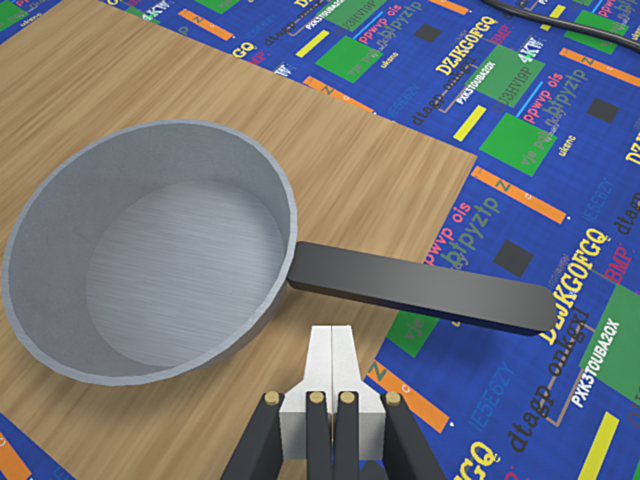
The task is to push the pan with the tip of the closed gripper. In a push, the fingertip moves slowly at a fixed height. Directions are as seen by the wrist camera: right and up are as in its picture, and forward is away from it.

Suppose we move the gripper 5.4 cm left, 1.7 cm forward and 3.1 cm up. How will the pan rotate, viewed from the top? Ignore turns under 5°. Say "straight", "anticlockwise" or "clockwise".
straight

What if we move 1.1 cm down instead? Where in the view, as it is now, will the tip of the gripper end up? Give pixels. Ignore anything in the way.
(331, 370)

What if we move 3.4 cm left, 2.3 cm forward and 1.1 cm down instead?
(265, 354)

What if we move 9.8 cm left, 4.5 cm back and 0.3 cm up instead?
(40, 379)

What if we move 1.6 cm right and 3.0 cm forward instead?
(359, 330)

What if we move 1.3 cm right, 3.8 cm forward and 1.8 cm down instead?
(352, 358)

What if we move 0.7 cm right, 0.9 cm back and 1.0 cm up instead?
(349, 330)

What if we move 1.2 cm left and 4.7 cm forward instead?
(309, 322)
